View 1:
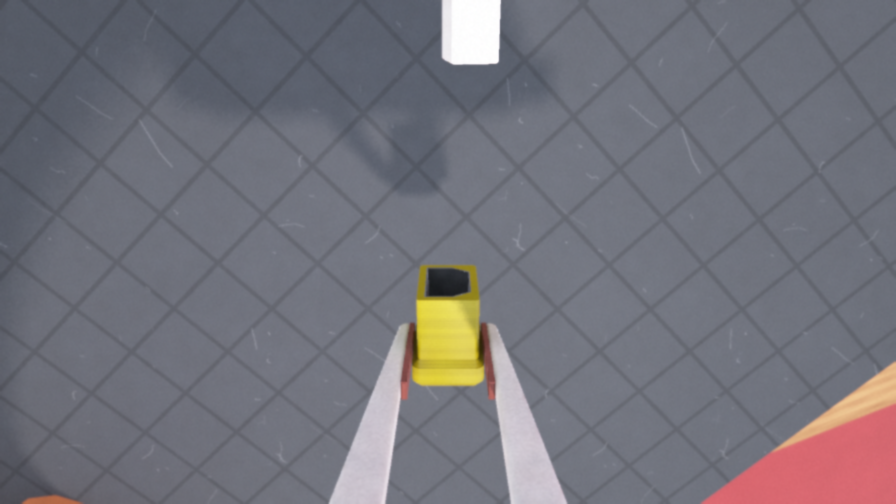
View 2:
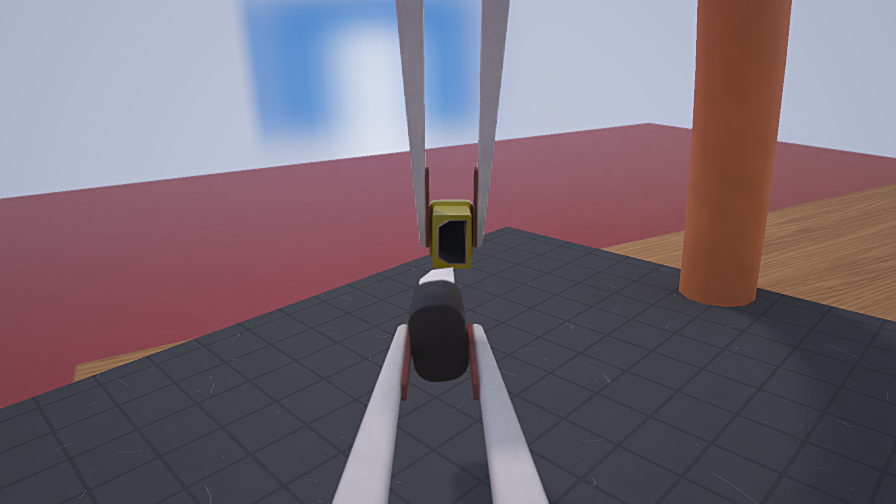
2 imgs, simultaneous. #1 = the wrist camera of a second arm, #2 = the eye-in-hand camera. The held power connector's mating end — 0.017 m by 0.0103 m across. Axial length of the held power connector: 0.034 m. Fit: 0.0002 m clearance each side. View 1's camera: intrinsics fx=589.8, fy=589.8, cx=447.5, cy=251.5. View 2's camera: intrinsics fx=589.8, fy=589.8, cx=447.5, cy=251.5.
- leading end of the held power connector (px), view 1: [469, 61]
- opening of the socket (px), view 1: [448, 281]
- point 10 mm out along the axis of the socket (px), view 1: [448, 244]
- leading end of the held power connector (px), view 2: [439, 295]
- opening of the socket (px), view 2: [452, 242]
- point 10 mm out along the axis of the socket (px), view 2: [452, 249]
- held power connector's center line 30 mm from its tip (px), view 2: [438, 337]
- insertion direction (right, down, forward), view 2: [-0.01, -0.28, 0.96]
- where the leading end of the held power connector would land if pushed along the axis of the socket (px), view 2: [439, 247]
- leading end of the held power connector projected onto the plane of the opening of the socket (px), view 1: [466, 278]
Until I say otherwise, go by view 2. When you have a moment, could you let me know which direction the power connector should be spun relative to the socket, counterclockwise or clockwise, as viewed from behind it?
Clockwise
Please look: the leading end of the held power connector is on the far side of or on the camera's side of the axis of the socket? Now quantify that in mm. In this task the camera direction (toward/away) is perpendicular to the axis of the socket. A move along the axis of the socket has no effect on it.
far side, 1.8 mm
